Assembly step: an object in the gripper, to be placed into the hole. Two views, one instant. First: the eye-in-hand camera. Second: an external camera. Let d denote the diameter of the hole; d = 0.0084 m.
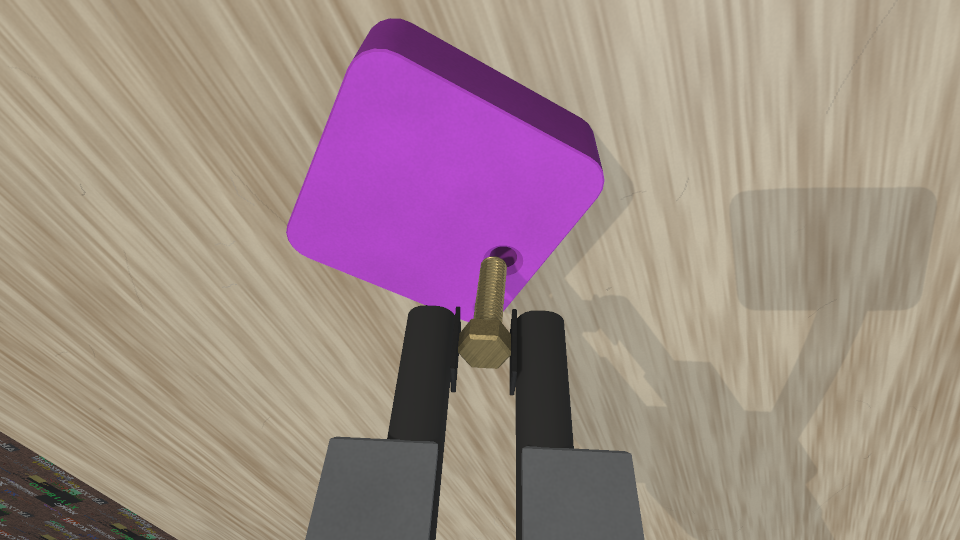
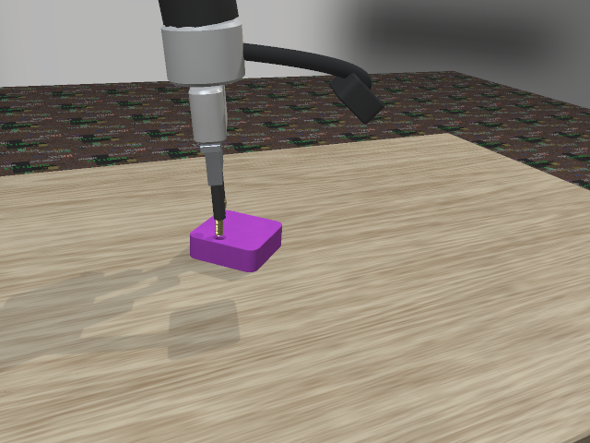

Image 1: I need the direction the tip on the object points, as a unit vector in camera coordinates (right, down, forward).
[0.09, -0.65, 0.75]

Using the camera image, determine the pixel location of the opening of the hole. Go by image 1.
(503, 261)

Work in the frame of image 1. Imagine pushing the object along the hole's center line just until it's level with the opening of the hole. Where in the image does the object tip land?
(493, 262)

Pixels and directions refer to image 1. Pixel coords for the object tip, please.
(493, 265)

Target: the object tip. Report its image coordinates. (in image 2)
(219, 234)

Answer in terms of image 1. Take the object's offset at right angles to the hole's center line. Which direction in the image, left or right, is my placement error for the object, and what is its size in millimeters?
Left, 2.8 mm

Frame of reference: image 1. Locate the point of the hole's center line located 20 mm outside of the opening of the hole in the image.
(502, 308)

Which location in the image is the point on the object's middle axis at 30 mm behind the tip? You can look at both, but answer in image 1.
(485, 340)

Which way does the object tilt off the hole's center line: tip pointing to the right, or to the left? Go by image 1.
right

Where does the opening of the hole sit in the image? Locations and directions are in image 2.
(219, 237)

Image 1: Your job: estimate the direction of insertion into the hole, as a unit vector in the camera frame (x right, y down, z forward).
[0.04, -0.66, 0.75]

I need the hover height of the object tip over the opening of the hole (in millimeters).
1.5 mm

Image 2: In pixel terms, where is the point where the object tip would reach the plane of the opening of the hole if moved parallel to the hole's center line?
(219, 235)

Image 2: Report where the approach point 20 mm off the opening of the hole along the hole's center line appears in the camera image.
(220, 217)
